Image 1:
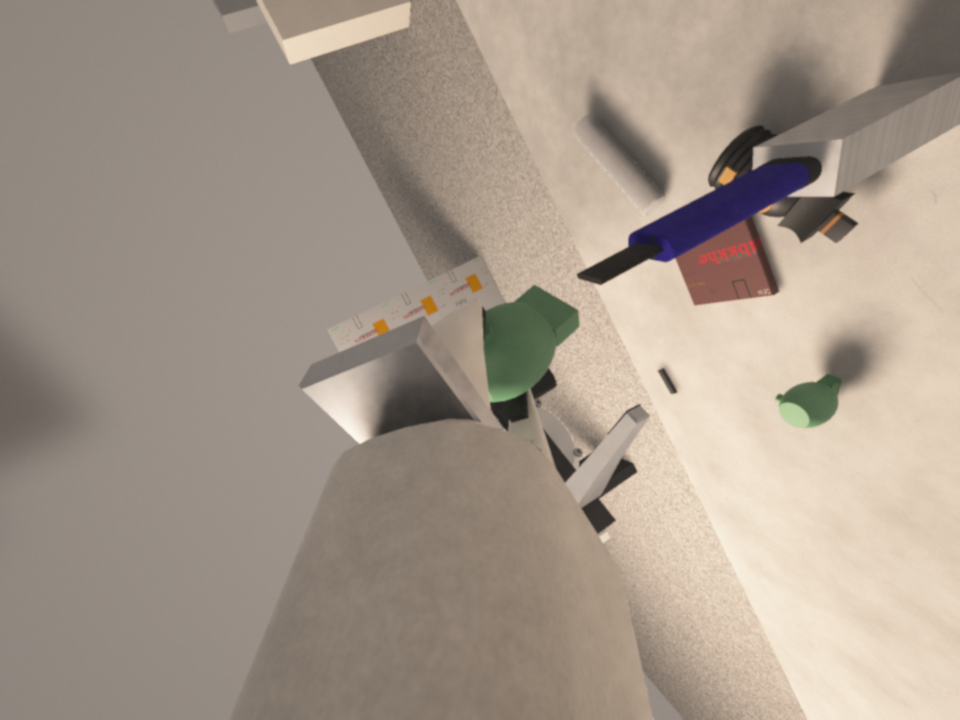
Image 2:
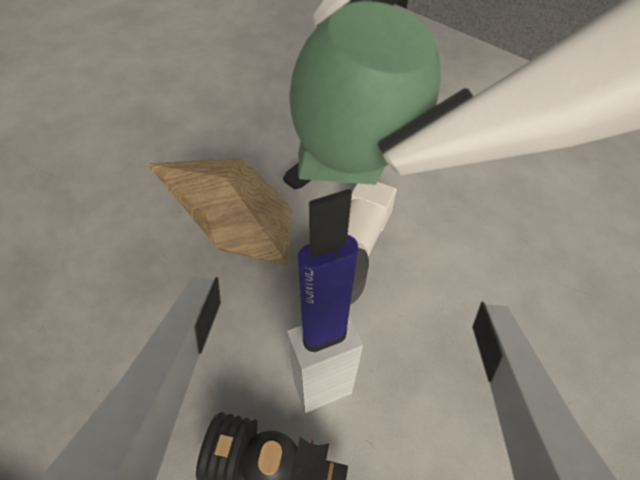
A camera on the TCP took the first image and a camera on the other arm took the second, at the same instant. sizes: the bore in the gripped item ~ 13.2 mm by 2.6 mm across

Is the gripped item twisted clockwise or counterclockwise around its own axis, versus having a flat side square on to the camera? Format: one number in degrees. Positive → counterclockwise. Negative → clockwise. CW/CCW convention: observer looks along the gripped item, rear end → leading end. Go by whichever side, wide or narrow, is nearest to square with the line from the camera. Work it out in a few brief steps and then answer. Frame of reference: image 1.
Across its leading end, its midline runs from (535, 292) to (579, 318)
Square to the camera, that would run from (537, 283) to (576, 326)
So it's rolled about 35° counterclockwise
So: 35

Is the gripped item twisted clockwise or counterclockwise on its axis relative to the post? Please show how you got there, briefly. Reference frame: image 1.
Across its leading end, its midline runs from (535, 292) to (579, 318)
Matched to the post, that would run from (538, 299) to (577, 310)
So it's rolled about 20° clockwise
So: clockwise

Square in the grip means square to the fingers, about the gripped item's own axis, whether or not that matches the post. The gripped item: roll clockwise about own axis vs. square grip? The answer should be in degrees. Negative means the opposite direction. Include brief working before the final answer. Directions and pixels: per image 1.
Across its leading end, its midline runs from (535, 292) to (579, 318)
Square in the fingers, that would run from (538, 299) to (577, 310)
So it's rolled about 20° clockwise
So: 20

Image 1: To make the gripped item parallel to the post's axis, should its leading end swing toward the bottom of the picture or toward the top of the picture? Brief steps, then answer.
Leading end at (556, 304)
30 mm back along its center line: (489, 364)
If it were straight, that would be at (477, 347)
The difference has a component of 20.4 px toward the bottom of the picture
At about 3.23 px/mm, that's 20.4 / 3.23 = 6.3 mm
Its rear end leans asin(6.3 / 30) = 12° that way, so its leading end points toward the top of the picture
So: down

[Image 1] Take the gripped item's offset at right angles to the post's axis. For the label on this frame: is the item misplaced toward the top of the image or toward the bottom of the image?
Bottom

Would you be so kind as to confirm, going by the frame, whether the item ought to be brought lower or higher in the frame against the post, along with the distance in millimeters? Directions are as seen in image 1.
Higher, 2.5 mm

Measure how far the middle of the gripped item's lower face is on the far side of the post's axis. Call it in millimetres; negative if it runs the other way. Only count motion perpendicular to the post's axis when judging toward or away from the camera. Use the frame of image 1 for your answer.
1.3

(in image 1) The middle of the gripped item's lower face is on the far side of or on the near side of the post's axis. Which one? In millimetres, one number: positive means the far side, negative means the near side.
1.3
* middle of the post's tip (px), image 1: (588, 279)
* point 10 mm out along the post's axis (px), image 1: (564, 292)
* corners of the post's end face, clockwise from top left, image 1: (576, 272), (601, 279), (602, 285), (577, 278)
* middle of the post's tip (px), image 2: (330, 197)
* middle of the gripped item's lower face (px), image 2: (337, 168)
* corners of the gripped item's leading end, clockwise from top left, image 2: (298, 150), (373, 157), (376, 185), (298, 179)
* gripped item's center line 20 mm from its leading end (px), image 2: (357, 109)
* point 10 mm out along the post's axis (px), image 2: (331, 171)
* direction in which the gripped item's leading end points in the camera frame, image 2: [-0.17, 0.46, 0.87]
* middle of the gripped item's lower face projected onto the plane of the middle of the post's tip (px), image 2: (335, 204)
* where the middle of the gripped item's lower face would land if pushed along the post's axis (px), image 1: (590, 286)
